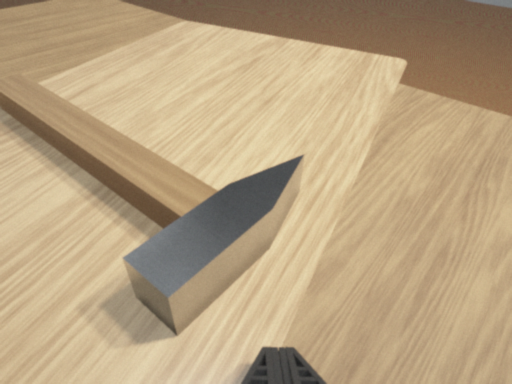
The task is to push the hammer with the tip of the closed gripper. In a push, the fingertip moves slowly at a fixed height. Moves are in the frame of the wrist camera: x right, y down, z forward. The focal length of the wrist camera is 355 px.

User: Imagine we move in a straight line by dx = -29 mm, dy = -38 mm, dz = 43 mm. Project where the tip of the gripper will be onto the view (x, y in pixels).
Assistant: [210, 235]

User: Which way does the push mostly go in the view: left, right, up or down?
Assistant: up

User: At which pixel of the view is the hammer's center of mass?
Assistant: [202, 221]

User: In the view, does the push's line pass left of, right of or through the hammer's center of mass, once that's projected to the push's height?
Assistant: Through it

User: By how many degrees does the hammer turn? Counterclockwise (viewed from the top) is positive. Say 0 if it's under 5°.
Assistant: 0

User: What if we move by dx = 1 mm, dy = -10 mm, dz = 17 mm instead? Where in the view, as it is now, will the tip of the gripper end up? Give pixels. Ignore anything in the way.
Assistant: [277, 314]

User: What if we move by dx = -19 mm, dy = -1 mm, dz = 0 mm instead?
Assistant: [222, 354]

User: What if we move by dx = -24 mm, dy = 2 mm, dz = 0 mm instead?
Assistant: [210, 362]
